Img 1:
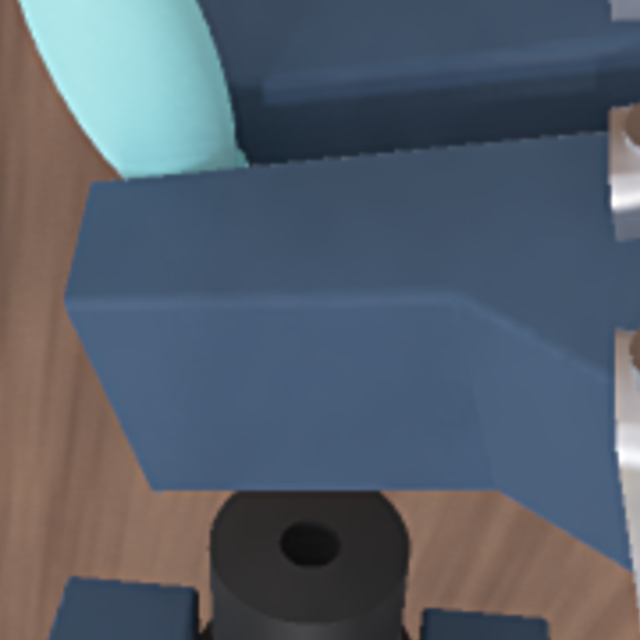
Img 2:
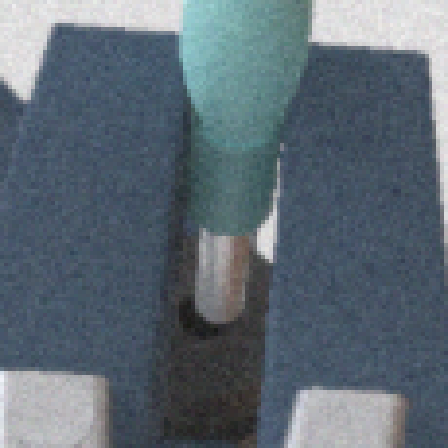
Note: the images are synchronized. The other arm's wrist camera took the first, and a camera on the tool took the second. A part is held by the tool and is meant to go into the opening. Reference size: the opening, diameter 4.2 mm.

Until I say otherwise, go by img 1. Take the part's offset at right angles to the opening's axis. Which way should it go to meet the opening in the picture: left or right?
Left
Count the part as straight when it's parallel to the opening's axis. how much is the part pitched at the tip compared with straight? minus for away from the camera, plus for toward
+3.5°
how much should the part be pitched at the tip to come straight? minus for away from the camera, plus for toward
-3.5°
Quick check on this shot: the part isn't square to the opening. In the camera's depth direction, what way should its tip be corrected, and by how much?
Away from the camera, 3.5°
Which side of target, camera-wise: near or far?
Far.
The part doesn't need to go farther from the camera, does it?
No, it doesn't.
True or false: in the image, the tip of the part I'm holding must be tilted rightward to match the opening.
False
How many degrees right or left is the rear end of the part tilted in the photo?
21.1° left.
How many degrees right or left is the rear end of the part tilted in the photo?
21.1° left.
